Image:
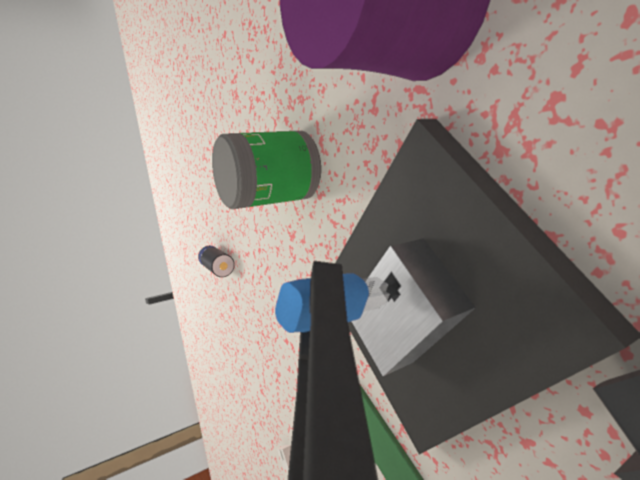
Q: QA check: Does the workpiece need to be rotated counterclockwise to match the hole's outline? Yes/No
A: No

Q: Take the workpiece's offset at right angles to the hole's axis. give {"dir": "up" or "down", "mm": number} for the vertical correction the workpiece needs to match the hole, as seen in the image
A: {"dir": "up", "mm": 1}

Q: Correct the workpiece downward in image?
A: No

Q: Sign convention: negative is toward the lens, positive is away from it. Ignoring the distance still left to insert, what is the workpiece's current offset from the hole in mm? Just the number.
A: -1

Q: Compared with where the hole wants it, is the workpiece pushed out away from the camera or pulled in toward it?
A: Pulled in

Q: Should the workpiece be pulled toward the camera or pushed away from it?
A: pushed

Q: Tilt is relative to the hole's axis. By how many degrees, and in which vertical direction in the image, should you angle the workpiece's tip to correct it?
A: 5.2° up

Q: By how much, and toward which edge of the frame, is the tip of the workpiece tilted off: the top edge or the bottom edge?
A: 5.2° toward the bottom edge

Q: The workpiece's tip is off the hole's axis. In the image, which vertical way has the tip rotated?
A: Down

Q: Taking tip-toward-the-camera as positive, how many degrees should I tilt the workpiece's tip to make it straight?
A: 12.0 degrees

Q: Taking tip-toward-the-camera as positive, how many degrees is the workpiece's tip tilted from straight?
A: -12.0 degrees

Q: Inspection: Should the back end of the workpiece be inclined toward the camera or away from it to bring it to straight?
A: The back end should be inclined 12.0° away from the camera.
